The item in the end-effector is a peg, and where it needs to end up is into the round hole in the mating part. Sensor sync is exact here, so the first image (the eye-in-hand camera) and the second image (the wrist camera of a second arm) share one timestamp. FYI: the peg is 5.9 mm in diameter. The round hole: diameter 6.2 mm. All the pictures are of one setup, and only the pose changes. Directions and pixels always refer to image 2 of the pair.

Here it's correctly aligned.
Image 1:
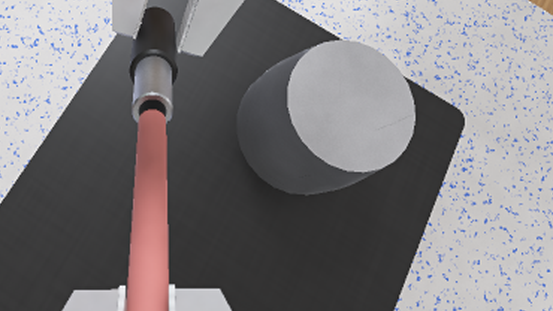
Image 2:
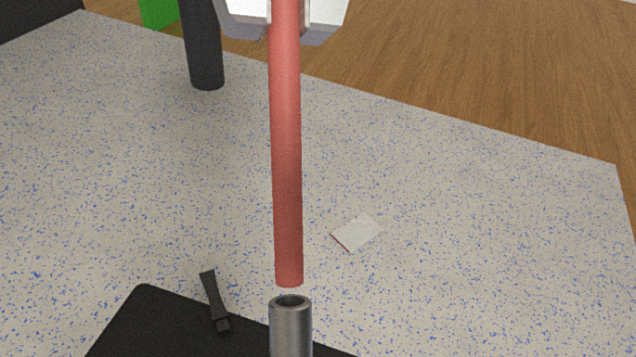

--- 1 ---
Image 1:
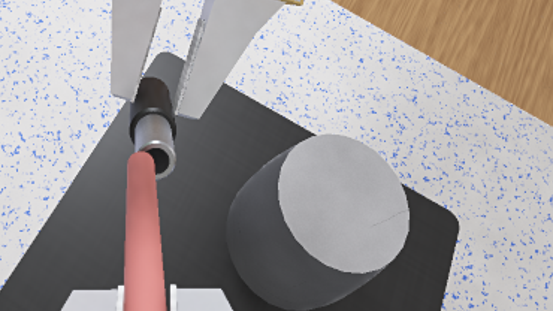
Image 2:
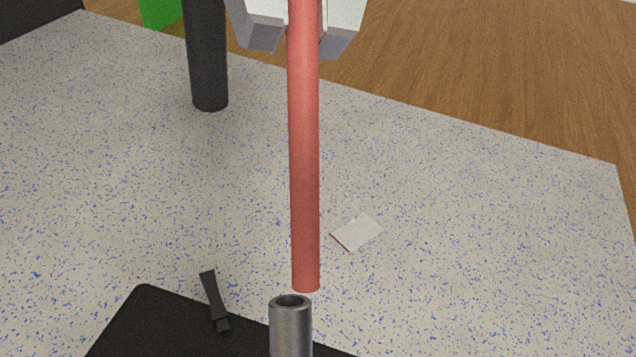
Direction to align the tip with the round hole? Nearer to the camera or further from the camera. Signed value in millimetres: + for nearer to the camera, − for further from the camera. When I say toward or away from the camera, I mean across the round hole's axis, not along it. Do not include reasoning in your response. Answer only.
0
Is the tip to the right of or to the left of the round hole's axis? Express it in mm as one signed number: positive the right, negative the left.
3
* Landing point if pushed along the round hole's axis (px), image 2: (306, 299)

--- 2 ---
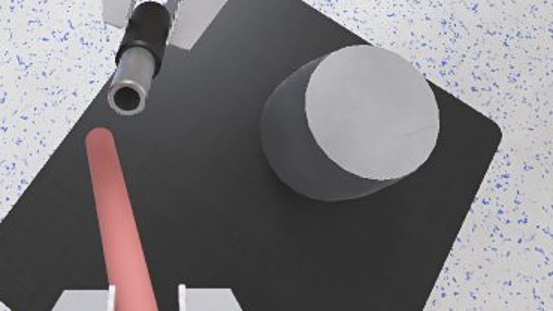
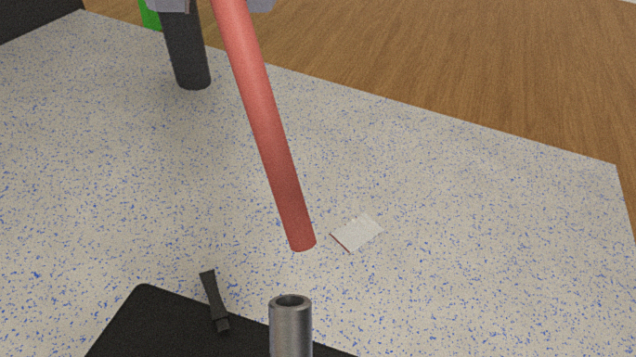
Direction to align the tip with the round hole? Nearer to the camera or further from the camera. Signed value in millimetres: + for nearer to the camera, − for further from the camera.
5
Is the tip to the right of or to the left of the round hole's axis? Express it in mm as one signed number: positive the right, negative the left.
3
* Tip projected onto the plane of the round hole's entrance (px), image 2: (304, 292)

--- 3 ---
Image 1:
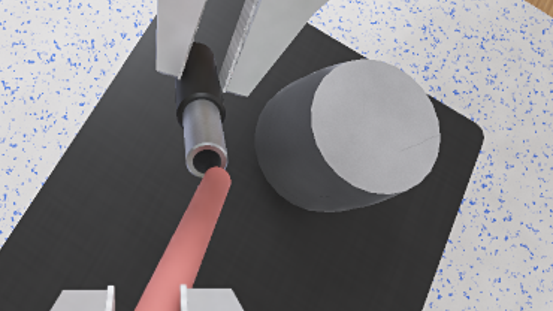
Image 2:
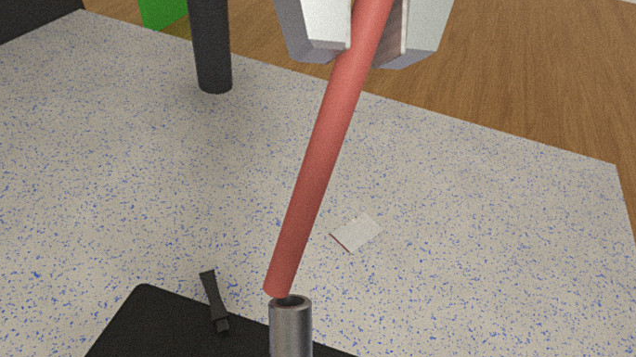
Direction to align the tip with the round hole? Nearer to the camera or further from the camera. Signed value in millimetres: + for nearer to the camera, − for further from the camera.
3
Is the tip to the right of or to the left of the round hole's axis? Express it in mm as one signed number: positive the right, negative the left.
-3
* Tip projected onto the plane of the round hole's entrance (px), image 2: (275, 296)
